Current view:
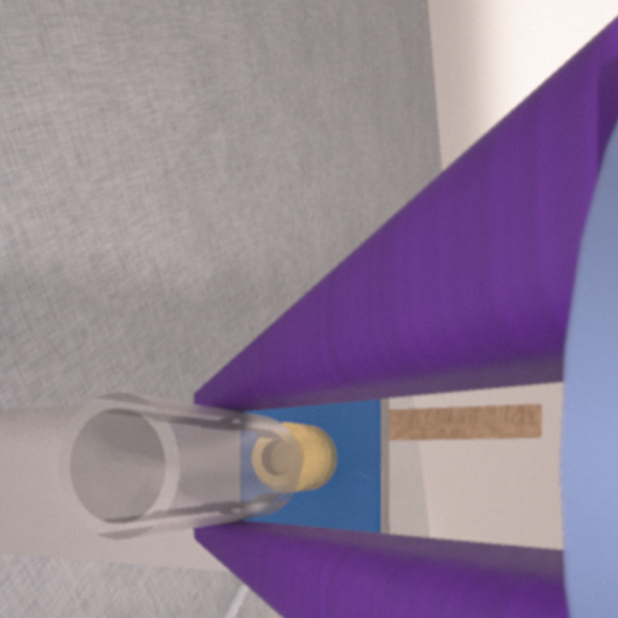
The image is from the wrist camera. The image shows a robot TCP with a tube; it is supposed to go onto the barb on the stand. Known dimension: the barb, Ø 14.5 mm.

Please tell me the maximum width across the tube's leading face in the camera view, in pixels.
102 px
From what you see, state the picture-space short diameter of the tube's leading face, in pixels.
93 px
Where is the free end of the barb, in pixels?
[277, 457]
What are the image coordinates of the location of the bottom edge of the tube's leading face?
[254, 516]
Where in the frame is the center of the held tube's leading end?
[253, 466]
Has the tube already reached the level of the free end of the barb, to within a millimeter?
no
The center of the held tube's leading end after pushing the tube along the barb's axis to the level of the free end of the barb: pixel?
[278, 465]
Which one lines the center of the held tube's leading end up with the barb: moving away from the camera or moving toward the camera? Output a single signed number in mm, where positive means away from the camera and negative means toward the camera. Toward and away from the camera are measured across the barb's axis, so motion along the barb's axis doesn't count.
0.0
